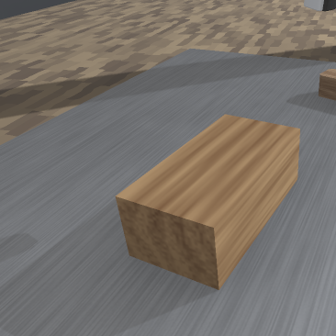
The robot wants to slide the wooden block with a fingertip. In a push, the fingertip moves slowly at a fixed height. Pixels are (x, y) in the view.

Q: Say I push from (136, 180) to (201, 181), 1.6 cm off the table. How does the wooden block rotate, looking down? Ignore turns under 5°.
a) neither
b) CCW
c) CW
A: a
